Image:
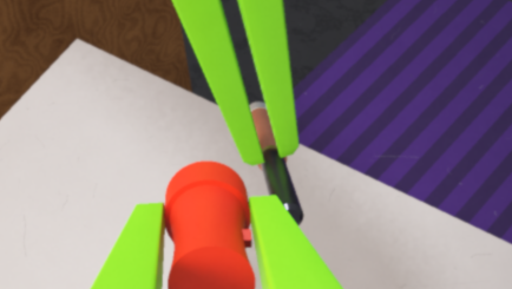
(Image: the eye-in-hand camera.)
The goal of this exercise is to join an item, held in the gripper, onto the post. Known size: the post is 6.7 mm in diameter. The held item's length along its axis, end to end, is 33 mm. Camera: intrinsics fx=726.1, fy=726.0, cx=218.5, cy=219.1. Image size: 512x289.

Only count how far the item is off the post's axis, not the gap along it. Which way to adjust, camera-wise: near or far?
Far.
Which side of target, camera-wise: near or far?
Near.
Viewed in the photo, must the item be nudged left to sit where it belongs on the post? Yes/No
No
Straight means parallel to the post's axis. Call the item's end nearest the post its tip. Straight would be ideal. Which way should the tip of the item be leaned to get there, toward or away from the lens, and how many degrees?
Away from the lens, 3°
